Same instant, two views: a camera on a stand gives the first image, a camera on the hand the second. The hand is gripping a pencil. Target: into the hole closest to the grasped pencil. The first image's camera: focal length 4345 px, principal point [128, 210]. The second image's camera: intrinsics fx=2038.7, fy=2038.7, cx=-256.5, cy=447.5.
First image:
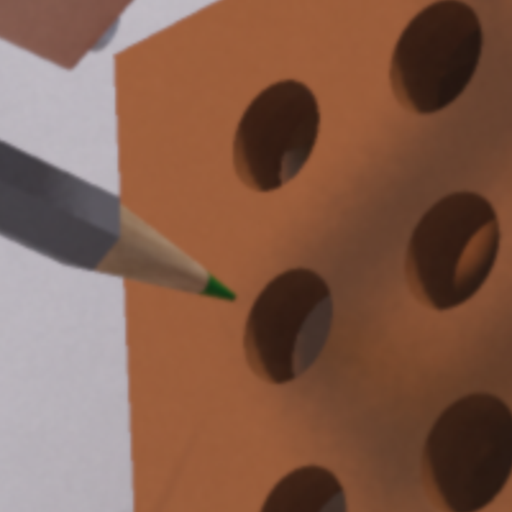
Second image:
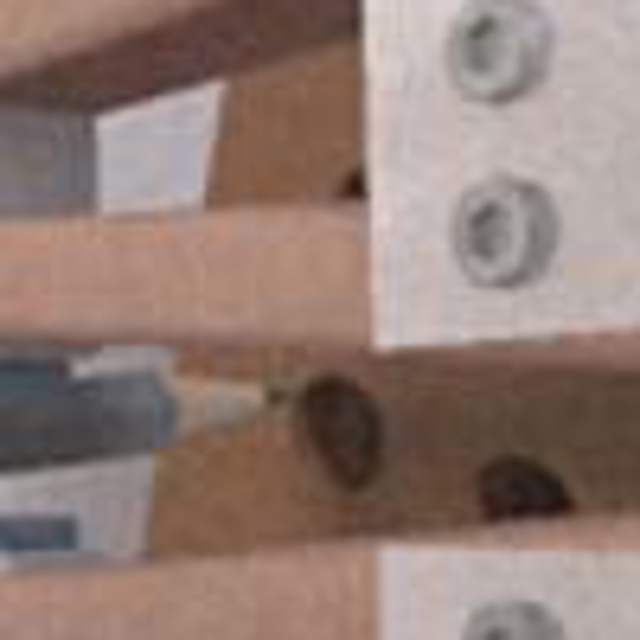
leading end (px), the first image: [233, 297]
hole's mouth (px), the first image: [287, 325]
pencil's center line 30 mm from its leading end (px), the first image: [7, 191]
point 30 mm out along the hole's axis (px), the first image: [69, 232]
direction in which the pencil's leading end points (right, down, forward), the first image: [0.72, 0.34, 0.61]
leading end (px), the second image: [288, 394]
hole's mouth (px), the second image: [336, 435]
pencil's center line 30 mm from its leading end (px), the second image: [57, 425]
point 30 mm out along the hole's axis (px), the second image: [111, 487]
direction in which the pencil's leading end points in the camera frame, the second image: [0.83, -0.10, 0.55]
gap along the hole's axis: 3.5 mm
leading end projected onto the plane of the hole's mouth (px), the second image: [312, 389]
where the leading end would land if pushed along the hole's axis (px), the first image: [257, 307]

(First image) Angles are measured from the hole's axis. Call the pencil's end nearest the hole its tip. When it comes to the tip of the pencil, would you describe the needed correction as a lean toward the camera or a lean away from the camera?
Away

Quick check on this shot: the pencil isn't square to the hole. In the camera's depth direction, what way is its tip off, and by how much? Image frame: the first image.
Toward the camera, 2.8°

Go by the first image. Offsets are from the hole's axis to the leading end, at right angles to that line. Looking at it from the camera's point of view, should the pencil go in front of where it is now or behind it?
front

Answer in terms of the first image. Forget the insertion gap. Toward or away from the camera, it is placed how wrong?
Too far away from the camera

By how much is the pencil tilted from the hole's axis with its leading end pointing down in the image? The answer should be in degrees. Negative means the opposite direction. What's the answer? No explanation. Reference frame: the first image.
1.5

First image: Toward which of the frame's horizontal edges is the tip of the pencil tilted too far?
Toward the bottom edge

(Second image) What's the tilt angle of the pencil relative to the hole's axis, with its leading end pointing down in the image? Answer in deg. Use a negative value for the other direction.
3.2

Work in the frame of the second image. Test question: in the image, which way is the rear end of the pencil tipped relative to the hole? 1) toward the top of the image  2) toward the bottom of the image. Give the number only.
1
